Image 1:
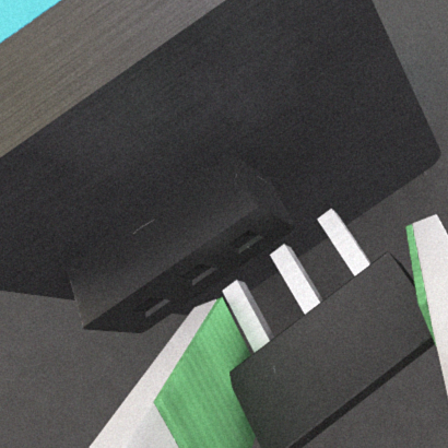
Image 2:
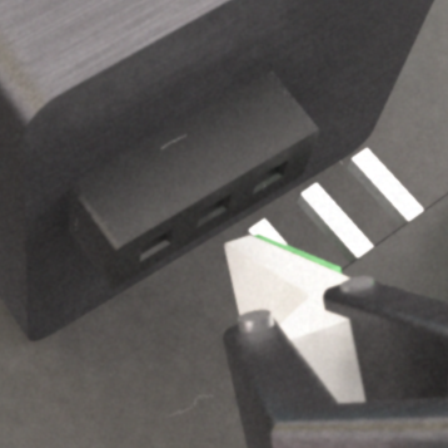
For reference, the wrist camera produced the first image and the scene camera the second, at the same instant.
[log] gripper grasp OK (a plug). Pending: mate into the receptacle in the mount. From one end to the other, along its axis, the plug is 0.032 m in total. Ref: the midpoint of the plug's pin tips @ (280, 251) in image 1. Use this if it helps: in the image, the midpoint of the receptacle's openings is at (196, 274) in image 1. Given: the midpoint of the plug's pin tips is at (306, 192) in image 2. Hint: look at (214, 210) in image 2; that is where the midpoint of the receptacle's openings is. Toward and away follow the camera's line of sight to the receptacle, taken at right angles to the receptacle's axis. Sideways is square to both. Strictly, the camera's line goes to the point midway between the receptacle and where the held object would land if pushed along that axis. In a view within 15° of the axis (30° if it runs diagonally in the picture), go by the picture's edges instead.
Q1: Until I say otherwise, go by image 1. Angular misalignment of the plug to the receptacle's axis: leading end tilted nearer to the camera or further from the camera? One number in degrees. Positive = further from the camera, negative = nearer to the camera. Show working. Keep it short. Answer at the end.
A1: If it were straight, the plug would be seen about 67° from end-on
It's seen about 67° from end-on
Its rear end leans 67 - 67 = 0°
So: 0

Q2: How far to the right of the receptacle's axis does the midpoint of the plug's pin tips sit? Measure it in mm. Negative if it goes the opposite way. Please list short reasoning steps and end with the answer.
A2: Leading end at (280, 251), receptacle at (196, 274)
Gap along the axis ≈ 4.8 mm
Pushed straight in, it lands at (271, 232)
Its miss has a component of 86.1 px to the right
Scale that way ≈ 5.05 px/mm
Offset = 86.1 / 5.05 = 17.0 mm
So: 17.0

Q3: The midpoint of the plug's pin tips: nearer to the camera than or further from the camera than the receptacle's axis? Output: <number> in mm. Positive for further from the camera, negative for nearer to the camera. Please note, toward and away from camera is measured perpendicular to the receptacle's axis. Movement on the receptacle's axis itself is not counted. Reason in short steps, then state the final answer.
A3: Image 1: leading end at (280, 251), receptacle at (196, 274)
Image 2: leading end at (306, 192), receptacle at (214, 210)
Let g be the gap along the axis, d the offset away from image 1's camera, and s the offset to the right in image 1
s ≈ 17.1 mm
In image 1 it looks 2.6 mm out along the axis: 0.91 g + 0.41 d - 0.03 s = 2.6
In image 2 it looks 14.6 mm across the axis (right is positive): -0.68 d + 0.74 s = 14.6
Solving: g = 4.7 mm, d = -2.9 mm
So: -2.9

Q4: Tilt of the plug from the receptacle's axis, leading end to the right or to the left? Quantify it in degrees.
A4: 4 deg left

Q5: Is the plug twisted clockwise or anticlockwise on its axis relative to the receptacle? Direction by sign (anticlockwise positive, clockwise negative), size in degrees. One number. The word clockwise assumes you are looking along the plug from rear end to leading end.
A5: -2

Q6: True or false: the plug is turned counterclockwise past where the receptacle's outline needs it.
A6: False

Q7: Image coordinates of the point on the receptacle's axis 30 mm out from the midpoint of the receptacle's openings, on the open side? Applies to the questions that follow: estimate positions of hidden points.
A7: (252, 415)

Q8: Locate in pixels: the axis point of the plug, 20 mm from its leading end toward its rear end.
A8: (330, 333)

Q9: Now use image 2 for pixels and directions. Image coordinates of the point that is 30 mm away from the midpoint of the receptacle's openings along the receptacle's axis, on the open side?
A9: (320, 350)

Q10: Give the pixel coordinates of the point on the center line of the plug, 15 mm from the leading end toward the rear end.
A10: (363, 256)

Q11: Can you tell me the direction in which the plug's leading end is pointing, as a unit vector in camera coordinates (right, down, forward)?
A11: [-0.60, -0.74, 0.30]

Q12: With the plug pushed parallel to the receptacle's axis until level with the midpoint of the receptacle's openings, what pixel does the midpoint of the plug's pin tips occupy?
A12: (290, 172)
